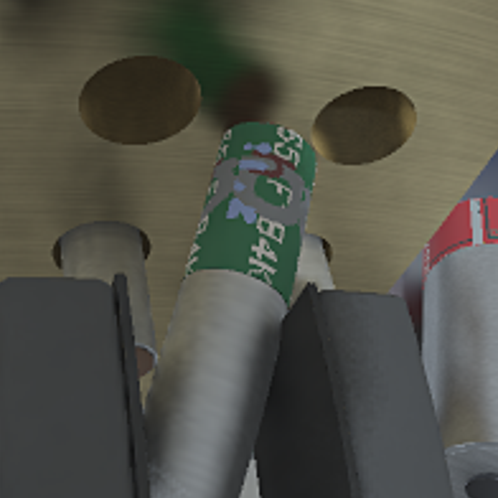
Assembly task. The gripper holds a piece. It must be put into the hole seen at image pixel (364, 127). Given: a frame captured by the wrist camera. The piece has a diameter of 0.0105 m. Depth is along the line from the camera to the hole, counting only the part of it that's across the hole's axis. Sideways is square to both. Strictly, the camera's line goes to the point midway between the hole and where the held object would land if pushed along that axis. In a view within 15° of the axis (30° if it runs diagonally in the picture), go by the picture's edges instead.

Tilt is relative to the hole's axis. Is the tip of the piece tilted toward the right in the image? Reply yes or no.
yes

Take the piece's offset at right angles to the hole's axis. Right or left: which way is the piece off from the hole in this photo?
It's off to the left.

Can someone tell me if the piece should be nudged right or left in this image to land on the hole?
It should be nudged right.

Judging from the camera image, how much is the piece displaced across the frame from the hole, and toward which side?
11 mm toward the left
